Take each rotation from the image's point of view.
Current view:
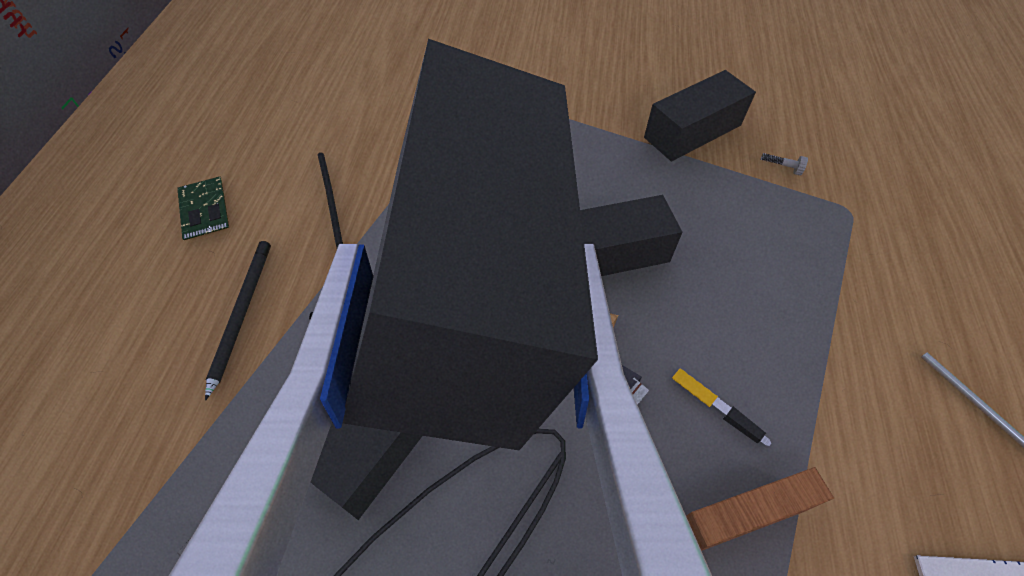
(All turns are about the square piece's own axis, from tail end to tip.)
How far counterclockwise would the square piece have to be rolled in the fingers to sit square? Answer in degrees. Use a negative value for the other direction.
20
